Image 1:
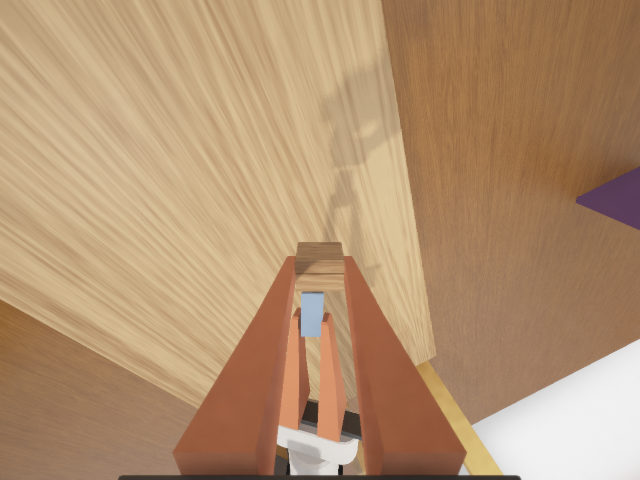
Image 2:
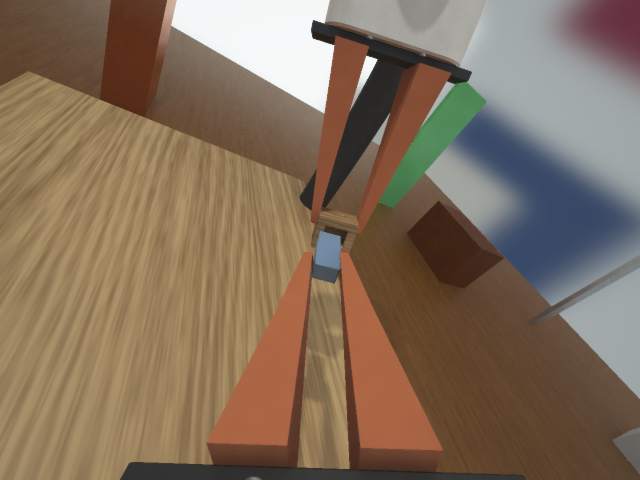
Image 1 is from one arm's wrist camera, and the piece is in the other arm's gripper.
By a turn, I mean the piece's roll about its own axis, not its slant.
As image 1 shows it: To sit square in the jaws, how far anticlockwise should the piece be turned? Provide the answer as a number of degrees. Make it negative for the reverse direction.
-15

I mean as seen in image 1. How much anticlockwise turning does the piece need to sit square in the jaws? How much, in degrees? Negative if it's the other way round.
-15

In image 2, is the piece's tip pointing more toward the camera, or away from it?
Away

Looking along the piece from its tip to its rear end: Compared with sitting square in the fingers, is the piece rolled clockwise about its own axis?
No
